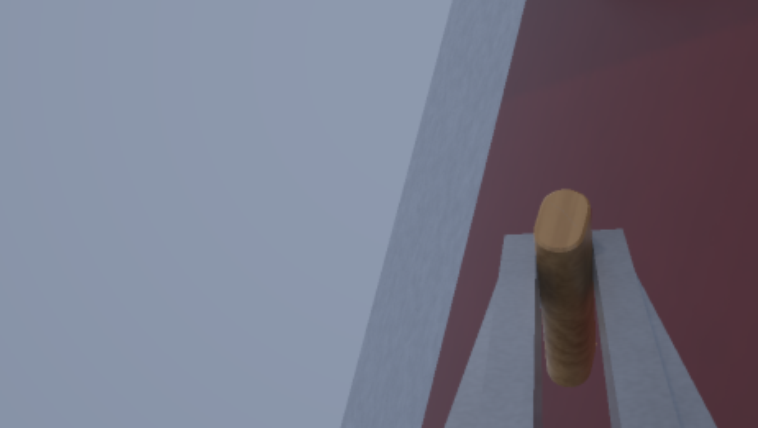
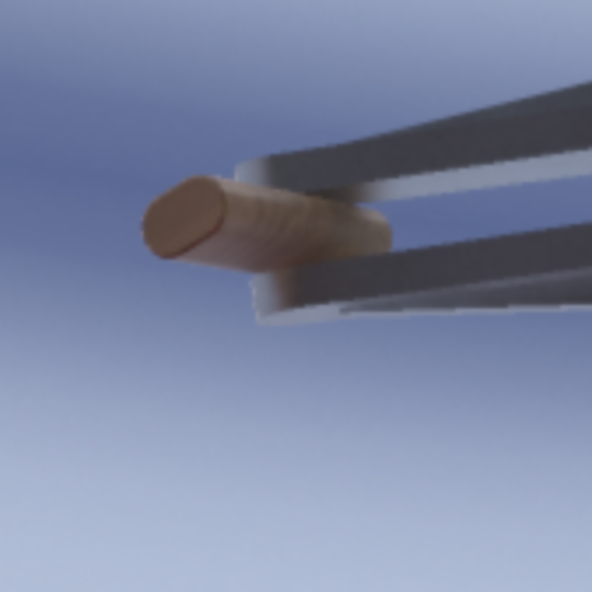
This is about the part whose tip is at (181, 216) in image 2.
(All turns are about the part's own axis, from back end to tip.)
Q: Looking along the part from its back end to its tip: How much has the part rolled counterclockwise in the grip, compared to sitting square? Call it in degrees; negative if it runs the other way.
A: -15.7
